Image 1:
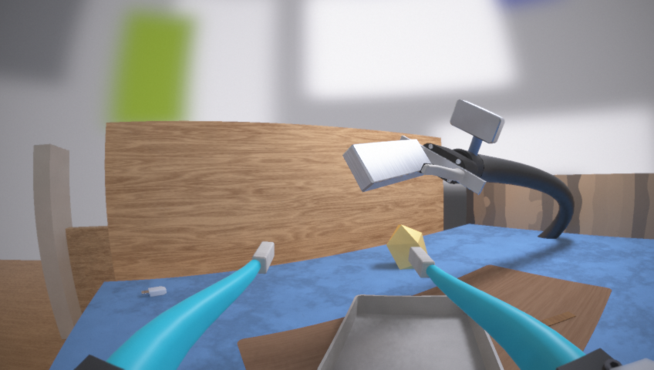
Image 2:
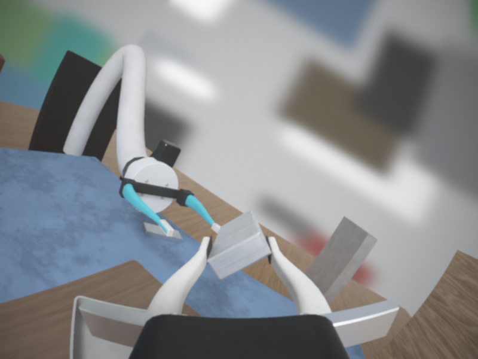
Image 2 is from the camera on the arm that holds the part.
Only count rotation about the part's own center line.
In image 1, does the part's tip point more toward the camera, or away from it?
toward
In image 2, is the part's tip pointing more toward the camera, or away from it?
away
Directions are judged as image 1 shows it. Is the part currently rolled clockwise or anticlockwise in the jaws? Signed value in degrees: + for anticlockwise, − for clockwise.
-30
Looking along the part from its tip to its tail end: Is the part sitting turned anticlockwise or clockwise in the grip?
clockwise
